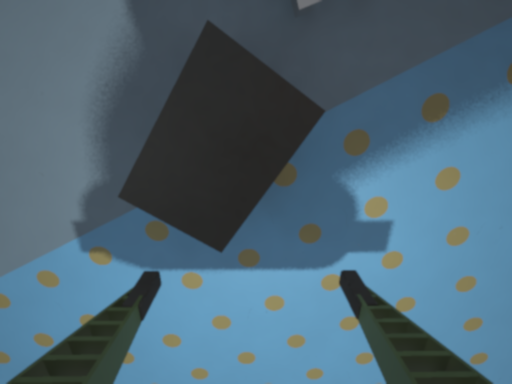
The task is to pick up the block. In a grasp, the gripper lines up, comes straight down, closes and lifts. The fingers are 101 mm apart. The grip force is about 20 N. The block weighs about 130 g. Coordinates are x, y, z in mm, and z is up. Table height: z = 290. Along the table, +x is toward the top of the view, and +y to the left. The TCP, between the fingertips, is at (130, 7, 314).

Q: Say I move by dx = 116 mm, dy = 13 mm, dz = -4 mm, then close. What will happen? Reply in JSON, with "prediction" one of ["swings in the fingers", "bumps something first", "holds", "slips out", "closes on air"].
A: {"prediction": "slips out"}
